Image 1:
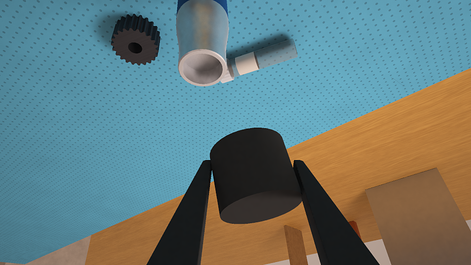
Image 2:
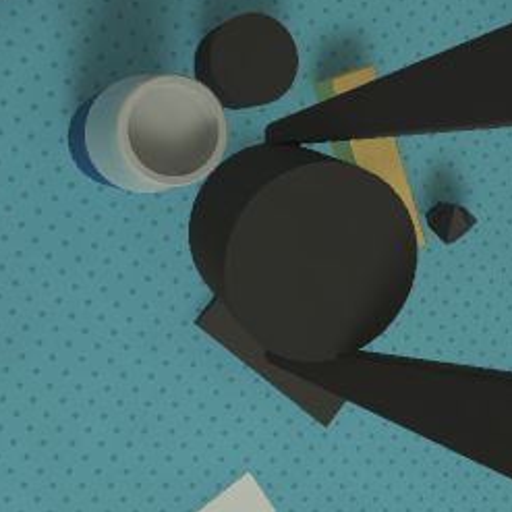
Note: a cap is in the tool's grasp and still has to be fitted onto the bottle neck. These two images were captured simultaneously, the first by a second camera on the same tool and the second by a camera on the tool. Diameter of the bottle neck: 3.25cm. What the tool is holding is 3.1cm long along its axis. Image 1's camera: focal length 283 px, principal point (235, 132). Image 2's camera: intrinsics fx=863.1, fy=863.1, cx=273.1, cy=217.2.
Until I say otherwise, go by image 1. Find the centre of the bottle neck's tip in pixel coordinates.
(202, 69)
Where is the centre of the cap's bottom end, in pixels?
(246, 149)
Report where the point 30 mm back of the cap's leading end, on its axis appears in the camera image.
(261, 206)
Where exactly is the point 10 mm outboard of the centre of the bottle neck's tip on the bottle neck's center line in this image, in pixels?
(202, 80)
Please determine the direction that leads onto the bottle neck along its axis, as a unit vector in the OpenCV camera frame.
[-0.07, -0.81, 0.58]
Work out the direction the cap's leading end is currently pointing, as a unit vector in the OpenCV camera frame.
[-0.20, -0.80, 0.56]
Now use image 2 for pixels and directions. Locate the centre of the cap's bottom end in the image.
(273, 228)
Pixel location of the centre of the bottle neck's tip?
(174, 130)
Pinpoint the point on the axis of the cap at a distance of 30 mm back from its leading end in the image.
(322, 262)
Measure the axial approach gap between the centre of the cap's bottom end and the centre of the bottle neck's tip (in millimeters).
69.2 mm
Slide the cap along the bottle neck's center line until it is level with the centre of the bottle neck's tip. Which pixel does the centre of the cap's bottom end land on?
(200, 209)
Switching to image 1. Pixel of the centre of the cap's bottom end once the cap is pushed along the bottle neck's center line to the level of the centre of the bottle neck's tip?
(237, 58)
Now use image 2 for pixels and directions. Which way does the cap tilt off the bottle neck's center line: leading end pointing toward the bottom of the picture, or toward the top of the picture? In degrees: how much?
Up, 7°
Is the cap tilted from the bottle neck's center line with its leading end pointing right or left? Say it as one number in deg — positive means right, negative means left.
0
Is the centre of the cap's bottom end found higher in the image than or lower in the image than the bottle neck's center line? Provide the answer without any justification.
Lower
